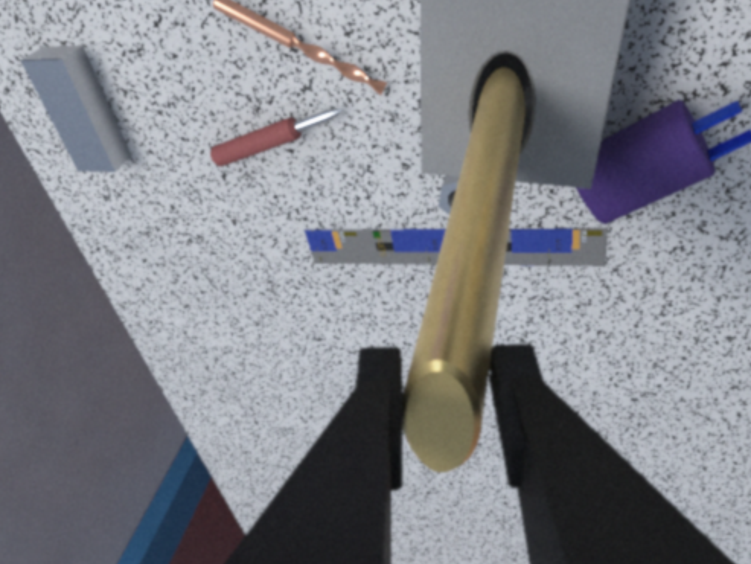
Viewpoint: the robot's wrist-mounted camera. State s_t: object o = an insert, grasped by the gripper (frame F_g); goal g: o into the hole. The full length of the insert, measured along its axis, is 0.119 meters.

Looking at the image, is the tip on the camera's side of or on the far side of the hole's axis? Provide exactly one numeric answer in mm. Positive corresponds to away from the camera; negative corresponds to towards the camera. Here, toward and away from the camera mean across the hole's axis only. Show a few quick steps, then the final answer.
Tip at [500, 117], hole at [501, 112]
Gap along the axis ≈ 0.2 mm
Pushed straight in, it lands at [500, 116]
Its miss has a component of 4.7 px away from the camera
Scale that way ≈ 2.95 px/mm
Offset = 4.7 / 2.95 = 1.6 mm
Final answer: 1.6
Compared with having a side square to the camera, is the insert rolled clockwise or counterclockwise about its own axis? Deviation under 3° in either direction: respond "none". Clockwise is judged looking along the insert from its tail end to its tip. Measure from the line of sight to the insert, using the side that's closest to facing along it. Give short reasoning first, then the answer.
Across its tip, its midline runs from [481, 115] to [520, 118]
Square to the camera, that would run from [481, 113] to [520, 120]
So it's rolled about 6° counterclockwise
Final answer: counterclockwise
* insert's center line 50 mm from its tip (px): [482, 207]
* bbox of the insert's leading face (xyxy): [481, 71, 521, 158]
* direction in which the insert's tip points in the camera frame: [0.21, -0.66, 0.72]
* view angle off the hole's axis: 27°
